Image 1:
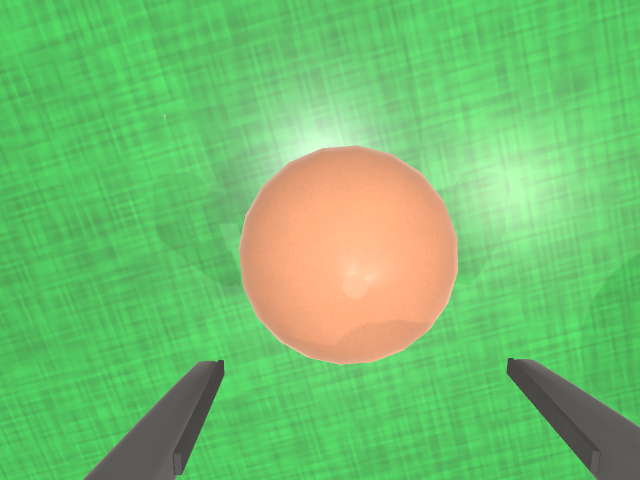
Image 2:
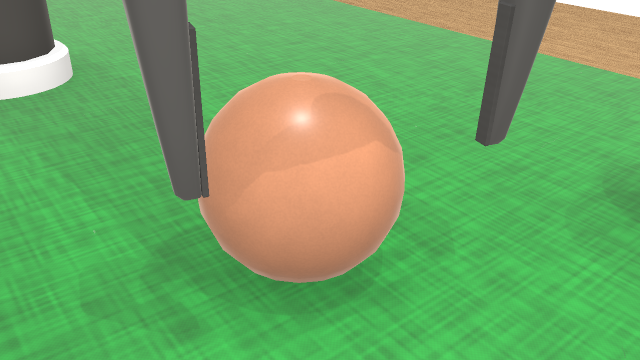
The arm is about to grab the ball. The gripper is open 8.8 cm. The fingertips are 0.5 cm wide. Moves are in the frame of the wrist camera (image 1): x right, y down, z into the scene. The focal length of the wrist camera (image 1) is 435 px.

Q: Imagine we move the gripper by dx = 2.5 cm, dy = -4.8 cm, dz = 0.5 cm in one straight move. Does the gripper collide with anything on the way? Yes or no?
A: Yes

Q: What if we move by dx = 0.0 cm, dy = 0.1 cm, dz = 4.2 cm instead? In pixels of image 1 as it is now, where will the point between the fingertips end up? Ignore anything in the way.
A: [354, 339]

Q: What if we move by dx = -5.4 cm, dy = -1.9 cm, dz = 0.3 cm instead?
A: [196, 303]

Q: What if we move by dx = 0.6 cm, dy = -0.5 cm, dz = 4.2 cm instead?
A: [368, 325]

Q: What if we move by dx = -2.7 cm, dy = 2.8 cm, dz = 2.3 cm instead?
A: [284, 425]
